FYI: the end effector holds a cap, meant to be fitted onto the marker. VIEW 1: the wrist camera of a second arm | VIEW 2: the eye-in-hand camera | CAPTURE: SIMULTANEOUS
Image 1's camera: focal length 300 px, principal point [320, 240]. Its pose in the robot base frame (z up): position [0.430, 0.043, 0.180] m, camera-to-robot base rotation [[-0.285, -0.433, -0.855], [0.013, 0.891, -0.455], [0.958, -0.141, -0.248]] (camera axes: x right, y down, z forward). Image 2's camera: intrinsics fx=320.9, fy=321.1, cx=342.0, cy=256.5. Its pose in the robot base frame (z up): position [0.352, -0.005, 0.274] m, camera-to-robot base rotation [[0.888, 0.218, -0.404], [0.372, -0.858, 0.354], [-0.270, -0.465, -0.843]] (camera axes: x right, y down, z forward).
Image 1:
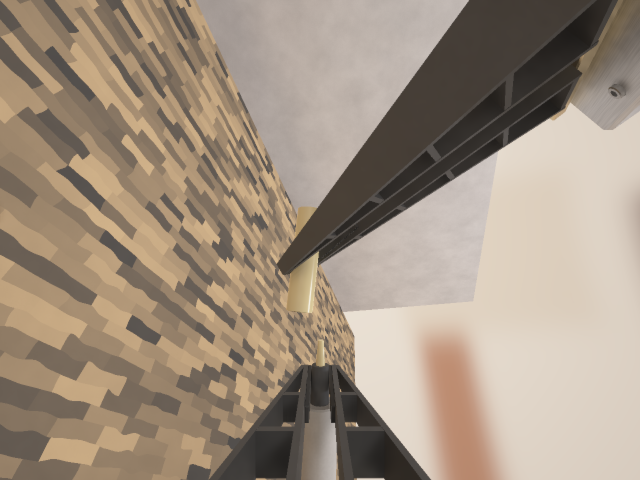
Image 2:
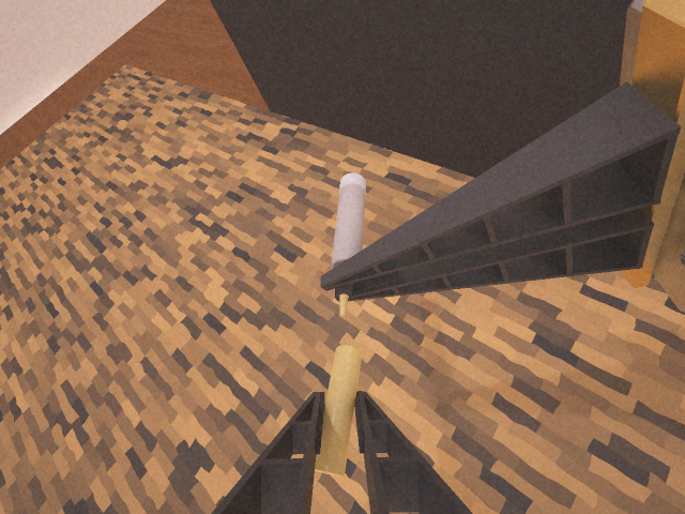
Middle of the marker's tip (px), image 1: [320, 340]
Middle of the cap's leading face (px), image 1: [299, 311]
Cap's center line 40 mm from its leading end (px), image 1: [309, 222]
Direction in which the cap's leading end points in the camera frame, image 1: [-0.10, 0.98, -0.16]
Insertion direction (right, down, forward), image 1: [-0.02, 1.00, -0.09]
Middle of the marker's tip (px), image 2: [342, 316]
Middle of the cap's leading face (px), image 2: [349, 350]
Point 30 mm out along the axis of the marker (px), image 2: [336, 387]
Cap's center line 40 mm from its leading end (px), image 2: [331, 454]
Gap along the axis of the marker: 11.8 mm
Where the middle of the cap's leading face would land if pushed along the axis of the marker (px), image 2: [350, 325]
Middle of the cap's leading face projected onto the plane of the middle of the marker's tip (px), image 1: [298, 339]

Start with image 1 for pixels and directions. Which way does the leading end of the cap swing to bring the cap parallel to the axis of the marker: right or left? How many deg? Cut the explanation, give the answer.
Right, 4.7°

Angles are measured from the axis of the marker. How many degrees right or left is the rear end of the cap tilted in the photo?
4.7° right.

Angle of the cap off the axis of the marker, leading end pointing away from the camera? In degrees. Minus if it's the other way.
-4.1

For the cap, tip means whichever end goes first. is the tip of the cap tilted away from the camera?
no

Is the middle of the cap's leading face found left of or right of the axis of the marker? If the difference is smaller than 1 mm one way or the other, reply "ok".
Left

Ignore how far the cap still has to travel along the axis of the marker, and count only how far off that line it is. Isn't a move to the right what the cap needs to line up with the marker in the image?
Yes

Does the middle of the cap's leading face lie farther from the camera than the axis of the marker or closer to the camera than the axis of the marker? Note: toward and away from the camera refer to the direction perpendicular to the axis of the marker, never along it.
Farther
